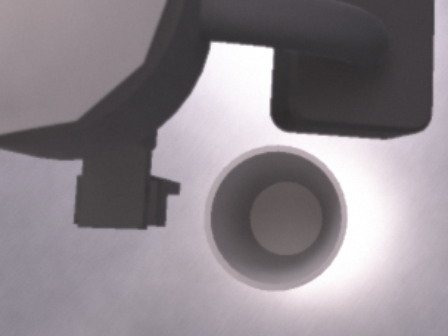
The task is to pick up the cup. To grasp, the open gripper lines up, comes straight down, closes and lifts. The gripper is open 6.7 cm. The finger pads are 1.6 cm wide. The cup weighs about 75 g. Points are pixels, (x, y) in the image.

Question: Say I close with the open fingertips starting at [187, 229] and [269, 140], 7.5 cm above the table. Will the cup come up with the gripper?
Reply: No.
